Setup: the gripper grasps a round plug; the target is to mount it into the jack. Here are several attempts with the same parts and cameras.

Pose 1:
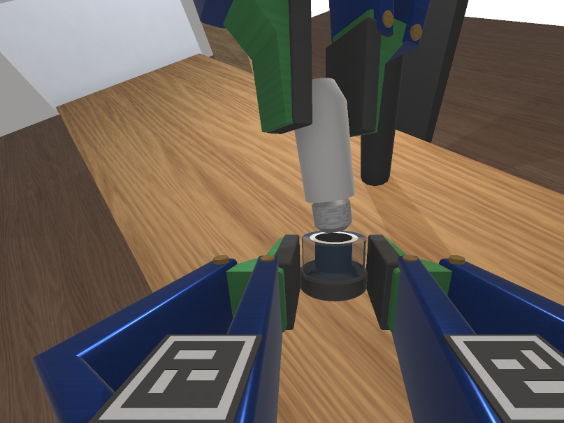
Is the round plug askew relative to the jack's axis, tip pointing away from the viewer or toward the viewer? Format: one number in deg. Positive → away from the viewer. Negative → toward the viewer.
4
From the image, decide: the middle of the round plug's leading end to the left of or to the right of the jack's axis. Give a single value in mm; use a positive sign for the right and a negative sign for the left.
0.0
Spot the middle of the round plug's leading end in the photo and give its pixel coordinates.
(333, 228)
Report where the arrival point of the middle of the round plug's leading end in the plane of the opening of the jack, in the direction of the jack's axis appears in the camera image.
(333, 237)

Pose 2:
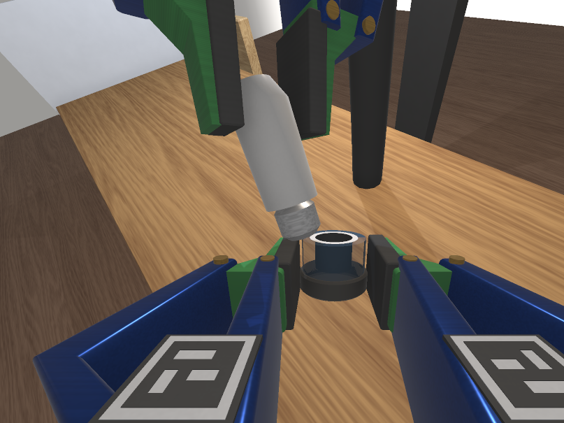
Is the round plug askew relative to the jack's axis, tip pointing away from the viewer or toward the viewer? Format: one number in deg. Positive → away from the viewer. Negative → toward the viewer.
3
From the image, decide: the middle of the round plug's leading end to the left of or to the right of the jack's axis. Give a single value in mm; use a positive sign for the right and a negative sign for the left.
-13.2
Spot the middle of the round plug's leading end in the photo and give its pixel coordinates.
(303, 234)
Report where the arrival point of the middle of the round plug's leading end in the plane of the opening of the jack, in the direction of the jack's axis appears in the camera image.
(303, 242)

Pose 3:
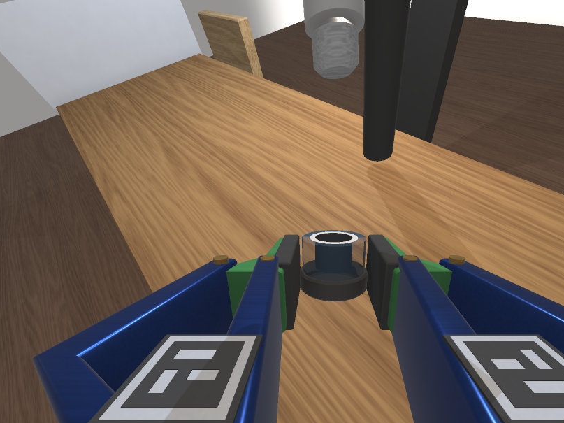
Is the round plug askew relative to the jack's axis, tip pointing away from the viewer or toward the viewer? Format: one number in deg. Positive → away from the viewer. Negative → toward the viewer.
-1
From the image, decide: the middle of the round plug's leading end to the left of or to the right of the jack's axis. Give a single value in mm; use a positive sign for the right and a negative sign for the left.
0.0
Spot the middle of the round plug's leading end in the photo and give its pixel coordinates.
(336, 73)
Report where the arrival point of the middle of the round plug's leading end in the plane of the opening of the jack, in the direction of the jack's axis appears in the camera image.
(333, 237)

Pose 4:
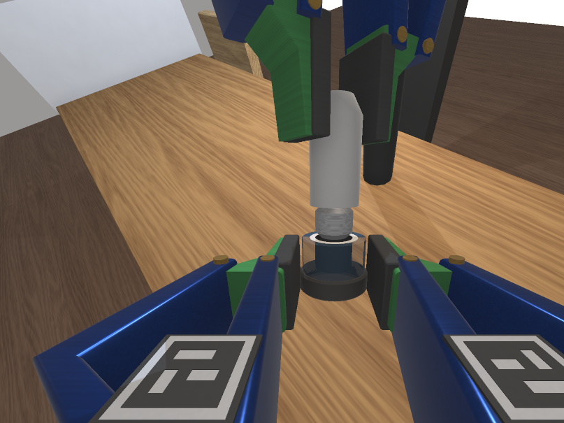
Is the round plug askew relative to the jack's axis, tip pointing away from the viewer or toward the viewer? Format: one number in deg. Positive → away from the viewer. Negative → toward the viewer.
0
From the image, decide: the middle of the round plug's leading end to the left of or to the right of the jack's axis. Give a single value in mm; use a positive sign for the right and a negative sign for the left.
0.0
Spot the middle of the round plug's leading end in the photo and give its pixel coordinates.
(333, 236)
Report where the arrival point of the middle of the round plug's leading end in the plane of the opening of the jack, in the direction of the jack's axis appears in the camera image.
(333, 237)

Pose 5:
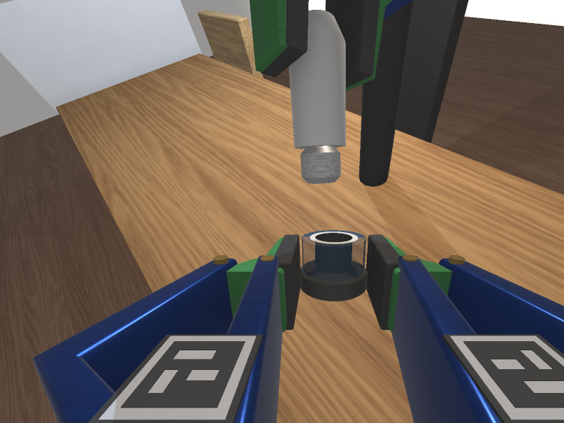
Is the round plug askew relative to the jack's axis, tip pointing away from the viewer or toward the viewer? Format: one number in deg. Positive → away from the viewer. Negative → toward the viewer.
1
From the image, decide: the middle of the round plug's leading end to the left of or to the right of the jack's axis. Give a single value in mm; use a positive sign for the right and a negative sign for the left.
-5.6
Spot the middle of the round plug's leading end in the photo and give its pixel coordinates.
(321, 182)
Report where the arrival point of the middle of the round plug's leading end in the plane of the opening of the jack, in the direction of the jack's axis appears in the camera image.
(321, 236)

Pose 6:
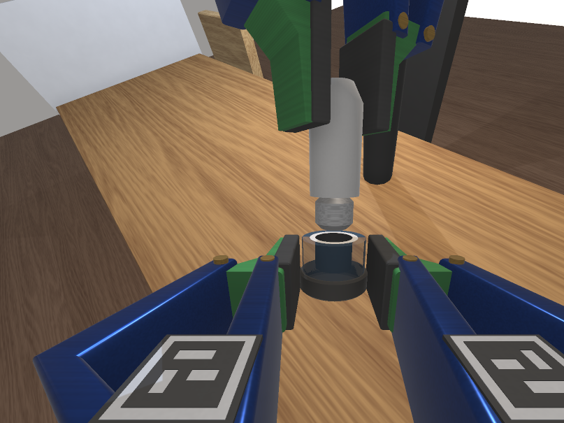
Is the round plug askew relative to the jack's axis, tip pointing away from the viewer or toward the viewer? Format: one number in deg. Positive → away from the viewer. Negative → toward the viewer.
0
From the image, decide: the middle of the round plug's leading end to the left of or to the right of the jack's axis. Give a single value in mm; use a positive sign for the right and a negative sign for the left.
0.0
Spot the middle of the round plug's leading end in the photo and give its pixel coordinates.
(333, 227)
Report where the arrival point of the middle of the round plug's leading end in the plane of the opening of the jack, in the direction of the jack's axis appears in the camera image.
(333, 237)
